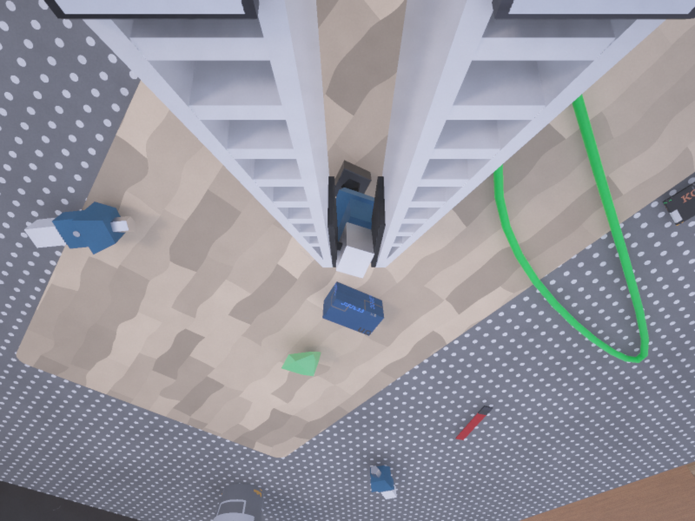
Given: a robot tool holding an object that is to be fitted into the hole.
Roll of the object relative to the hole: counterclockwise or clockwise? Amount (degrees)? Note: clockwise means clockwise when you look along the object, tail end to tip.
counterclockwise, 6 degrees

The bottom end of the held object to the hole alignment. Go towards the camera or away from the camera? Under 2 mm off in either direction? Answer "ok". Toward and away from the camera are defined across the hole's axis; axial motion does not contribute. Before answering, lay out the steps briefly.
Tip at (353, 197), hole at (351, 187)
Gap along the axis ≈ 12.5 mm
Pushed straight in, it lands at (352, 185)
Its miss has a component of 2.5 px towards the camera
Scale that way ≈ 2.01 px/mm
Offset = 2.5 / 2.01 = 1.2 mm
Final answer: ok

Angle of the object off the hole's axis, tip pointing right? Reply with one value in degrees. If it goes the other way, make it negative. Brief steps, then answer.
Tip at (353, 197)
30 mm back along its center line: (354, 233)
If it were straight, that would be at (354, 233)
The difference has a component of 0.3 px left
At about 2.72 px/mm, that's 0.3 / 2.72 = 0.1 mm
Its tail end leans asin(0.1 / 30) = 0° that way
Final answer: 0
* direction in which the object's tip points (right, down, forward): [0.00, -0.58, 0.81]
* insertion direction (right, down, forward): [0.00, -0.58, 0.81]
